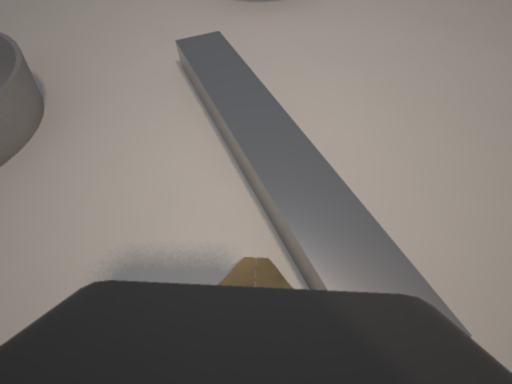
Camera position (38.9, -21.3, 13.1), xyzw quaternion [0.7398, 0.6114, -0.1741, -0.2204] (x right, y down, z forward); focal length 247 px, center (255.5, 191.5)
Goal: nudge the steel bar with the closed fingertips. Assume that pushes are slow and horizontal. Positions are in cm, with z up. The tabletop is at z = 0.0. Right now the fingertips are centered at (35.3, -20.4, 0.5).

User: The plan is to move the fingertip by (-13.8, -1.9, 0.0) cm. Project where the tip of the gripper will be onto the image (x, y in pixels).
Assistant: (199, 98)

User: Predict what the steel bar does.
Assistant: It slides along with almost no turn.

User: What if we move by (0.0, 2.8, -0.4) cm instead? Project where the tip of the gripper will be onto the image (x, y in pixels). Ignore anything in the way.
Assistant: (306, 256)

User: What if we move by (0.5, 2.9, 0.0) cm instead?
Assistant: (314, 262)
